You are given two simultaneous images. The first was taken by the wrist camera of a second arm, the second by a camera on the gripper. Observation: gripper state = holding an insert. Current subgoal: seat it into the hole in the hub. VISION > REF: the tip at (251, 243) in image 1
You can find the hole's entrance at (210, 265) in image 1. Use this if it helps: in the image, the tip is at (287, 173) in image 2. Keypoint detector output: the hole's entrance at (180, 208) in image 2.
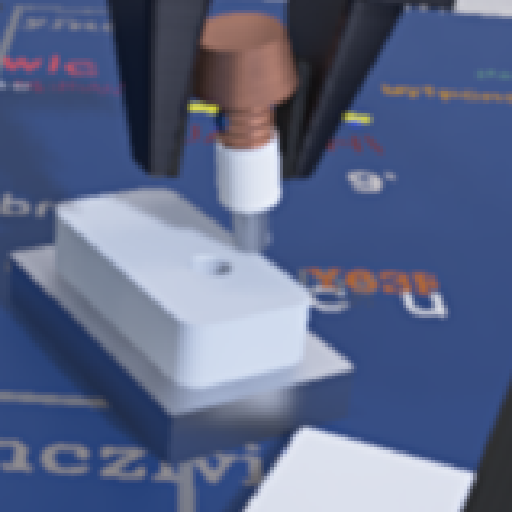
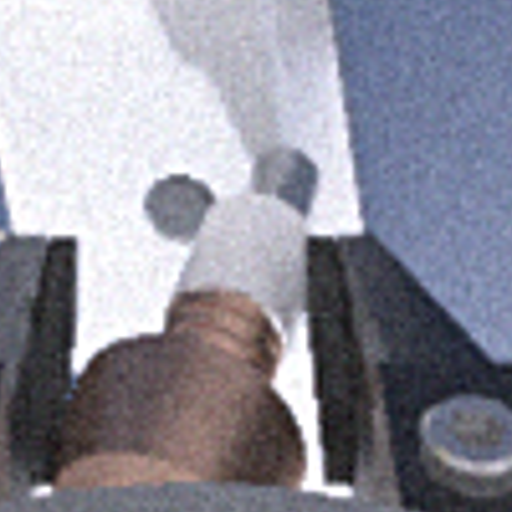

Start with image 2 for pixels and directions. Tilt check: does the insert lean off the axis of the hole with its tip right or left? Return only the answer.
right
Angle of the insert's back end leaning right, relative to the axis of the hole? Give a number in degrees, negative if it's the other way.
-10.3
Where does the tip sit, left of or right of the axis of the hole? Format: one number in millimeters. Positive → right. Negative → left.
9
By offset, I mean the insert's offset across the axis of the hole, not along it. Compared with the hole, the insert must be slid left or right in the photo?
Left
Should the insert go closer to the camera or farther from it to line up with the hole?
Farther
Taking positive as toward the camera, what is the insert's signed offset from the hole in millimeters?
+6 mm
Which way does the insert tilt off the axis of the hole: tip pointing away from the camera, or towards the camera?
towards
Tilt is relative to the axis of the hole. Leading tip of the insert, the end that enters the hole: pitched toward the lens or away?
Toward the lens
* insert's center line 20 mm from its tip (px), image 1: (246, 142)
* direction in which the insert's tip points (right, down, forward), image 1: [0.12, 0.87, 0.48]
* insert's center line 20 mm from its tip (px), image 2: (227, 329)
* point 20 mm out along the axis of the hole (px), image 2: (153, 357)
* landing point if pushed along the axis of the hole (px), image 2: (287, 168)
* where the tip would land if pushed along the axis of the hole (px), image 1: (251, 247)
